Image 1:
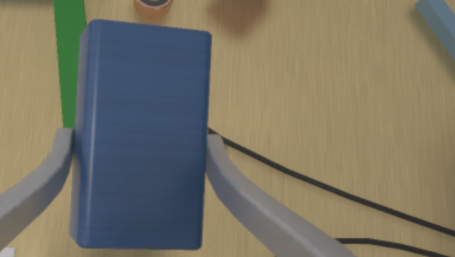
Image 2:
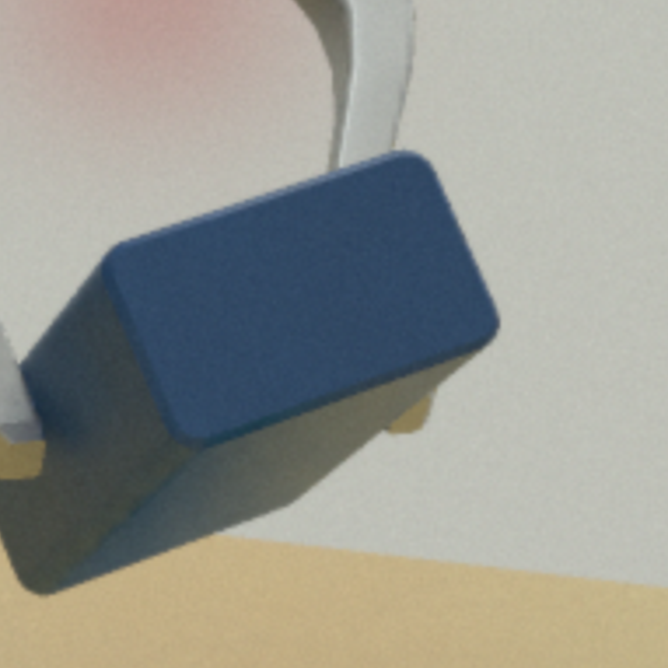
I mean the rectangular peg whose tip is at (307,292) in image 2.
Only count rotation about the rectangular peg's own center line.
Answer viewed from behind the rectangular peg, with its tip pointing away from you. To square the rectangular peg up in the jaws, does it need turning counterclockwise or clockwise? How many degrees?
counterclockwise, 13°

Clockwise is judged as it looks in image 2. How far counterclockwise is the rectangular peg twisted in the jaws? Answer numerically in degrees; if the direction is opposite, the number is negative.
13

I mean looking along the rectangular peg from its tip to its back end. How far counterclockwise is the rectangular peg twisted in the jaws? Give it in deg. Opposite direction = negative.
13

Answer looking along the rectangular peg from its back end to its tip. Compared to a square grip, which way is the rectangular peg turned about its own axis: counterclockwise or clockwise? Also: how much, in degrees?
clockwise, 13°
